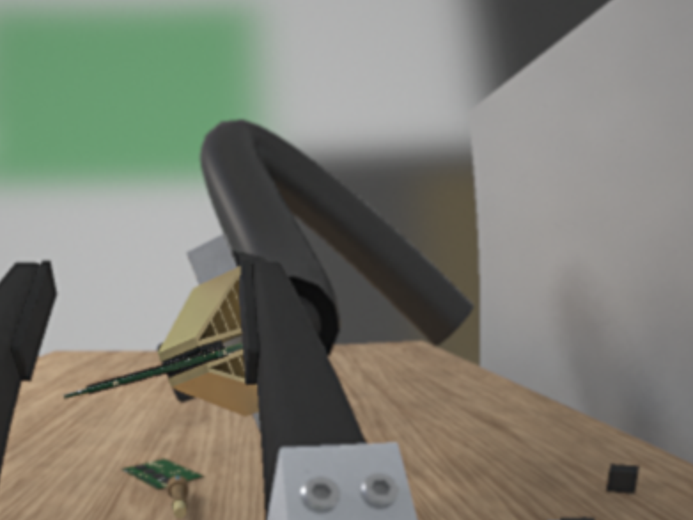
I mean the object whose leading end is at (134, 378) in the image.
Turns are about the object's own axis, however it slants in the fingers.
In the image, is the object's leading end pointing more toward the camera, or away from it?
toward
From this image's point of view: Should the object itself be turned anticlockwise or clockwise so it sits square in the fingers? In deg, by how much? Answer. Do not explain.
anticlockwise, 6 degrees
